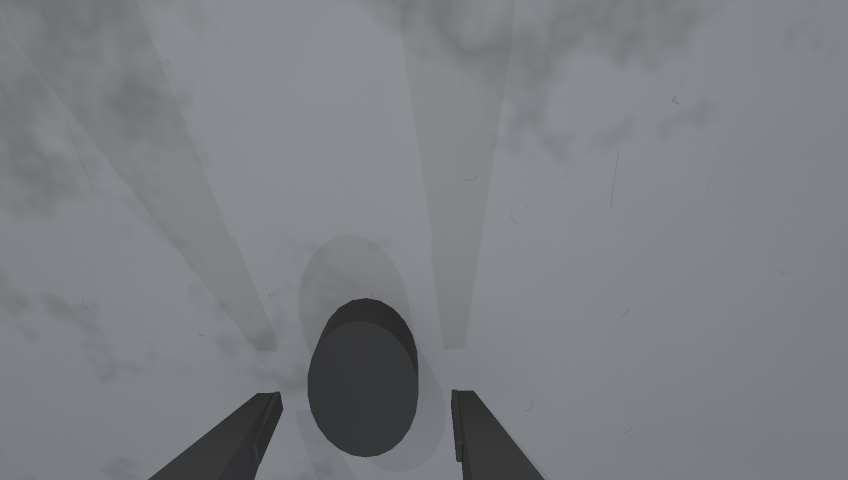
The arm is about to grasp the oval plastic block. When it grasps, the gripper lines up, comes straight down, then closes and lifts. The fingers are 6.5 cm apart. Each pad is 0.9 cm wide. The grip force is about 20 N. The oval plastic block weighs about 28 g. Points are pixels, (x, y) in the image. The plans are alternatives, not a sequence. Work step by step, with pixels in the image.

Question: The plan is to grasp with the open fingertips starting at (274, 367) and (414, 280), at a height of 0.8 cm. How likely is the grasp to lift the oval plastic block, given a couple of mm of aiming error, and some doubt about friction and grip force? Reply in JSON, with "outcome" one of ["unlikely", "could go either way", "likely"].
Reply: Way in: clear.
The fingers overlap it by 0.7 cm from their tips.
They meet a corner or a slope.
That's too steep for friction to hold.
Answer: {"outcome": "unlikely"}

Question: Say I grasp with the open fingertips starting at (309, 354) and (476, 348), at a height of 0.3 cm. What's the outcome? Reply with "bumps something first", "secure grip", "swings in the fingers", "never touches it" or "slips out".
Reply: Way in: clear.
The fingers overlap it by 1.2 cm from their tips.
Width at the pads: 3.9 cm
Once gripped, the pads press on it about 10° from head-on.
Weight: about 28 g
Center of mass: (365, 380), 1.0 cm horizontally from the middle of where it's gripped
The pads can hold that.
Answer: secure grip

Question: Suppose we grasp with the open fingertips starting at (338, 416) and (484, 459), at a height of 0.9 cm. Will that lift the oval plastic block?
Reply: Way in: a finger hits the oval plastic block at (334, 418).
Answer: No

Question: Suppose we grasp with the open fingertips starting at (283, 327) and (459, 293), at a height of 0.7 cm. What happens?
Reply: Way in: clear.
The fingers overlap it by 0.8 cm from their tips.
They meet a corner or a slope.
That's too steep for friction to hold.
Answer: It slips out as the fingers close.

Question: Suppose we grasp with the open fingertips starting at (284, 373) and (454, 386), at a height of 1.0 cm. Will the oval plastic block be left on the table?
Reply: Way in: clear.
The fingers overlap it by 0.6 cm from their tips.
Width at the pads: 4.0 cm
Once gripped, the pads press on it head-on.
Weight: about 28 g
Center of mass: (365, 380), 0.2 cm horizontally from the middle of where it's gripped
The pads can hold that.
Answer: No.

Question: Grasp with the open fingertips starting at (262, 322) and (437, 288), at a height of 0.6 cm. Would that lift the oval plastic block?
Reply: Way in: clear.
The fingers overlap it by 0.9 cm from their tips.
They meet a corner or a slope.
That's too steep for friction to hold.
Answer: No.

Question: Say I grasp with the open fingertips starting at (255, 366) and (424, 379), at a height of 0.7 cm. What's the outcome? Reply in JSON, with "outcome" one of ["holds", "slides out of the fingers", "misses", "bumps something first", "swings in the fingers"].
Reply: Way in: clear.
The fingers overlap it by 0.8 cm from their tips.
Width at the pads: 4.0 cm
Once gripped, the pads press on it head-on.
Weight: about 28 g
Center of mass: (365, 380), 0.2 cm horizontally from the middle of where it's gripped
The pads can hold that.
Answer: {"outcome": "holds"}

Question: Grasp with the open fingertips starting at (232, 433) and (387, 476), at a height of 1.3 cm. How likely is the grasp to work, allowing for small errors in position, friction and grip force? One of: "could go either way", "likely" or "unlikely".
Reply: Way in: clear.
Between the pads: nothing. They close 0.4 cm to the side of it.
Answer: unlikely
